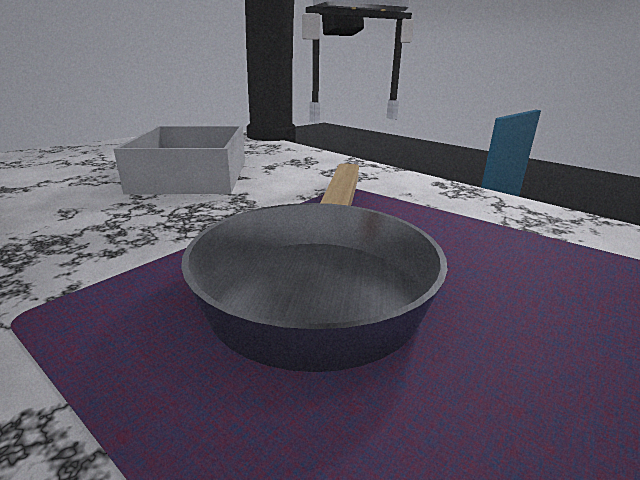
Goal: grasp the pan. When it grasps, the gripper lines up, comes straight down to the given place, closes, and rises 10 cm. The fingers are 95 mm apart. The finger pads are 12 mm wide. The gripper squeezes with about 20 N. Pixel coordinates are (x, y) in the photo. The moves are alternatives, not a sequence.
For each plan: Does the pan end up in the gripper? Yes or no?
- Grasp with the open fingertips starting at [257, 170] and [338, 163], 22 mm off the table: No
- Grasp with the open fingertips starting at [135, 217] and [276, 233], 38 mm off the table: No
